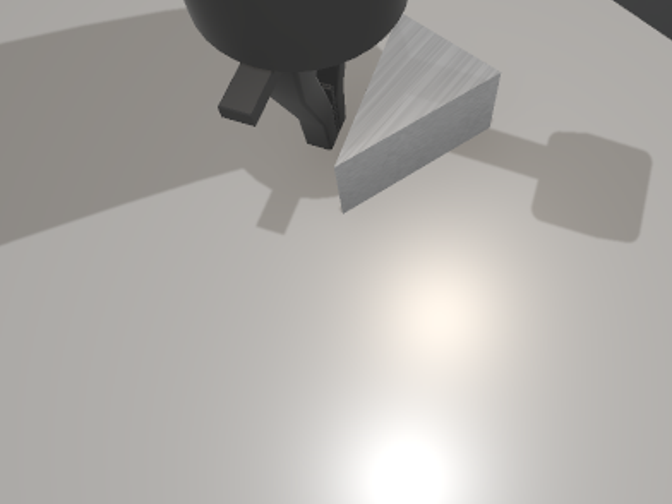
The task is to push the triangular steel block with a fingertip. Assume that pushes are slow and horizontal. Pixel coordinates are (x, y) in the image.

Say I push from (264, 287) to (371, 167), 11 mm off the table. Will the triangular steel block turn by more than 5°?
No.
